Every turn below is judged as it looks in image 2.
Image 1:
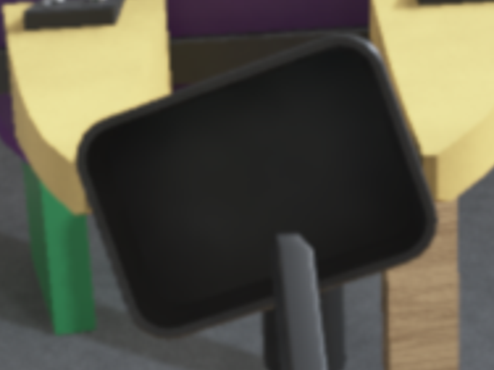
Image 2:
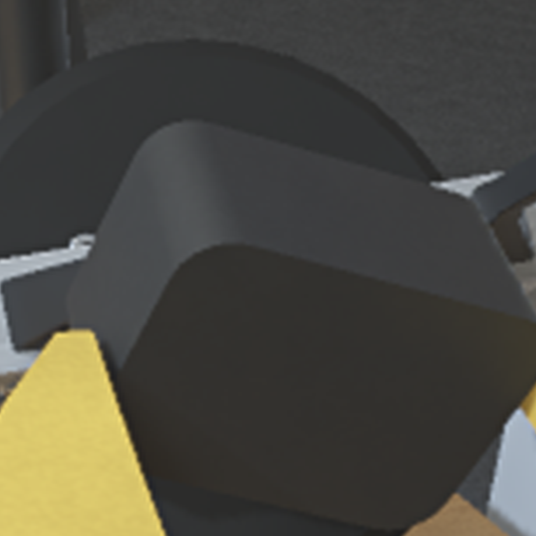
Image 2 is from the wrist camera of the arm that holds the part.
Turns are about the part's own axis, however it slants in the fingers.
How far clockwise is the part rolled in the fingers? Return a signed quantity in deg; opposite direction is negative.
17
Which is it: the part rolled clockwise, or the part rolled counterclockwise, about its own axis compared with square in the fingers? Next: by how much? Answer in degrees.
clockwise, 17°
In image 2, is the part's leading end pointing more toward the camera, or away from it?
away
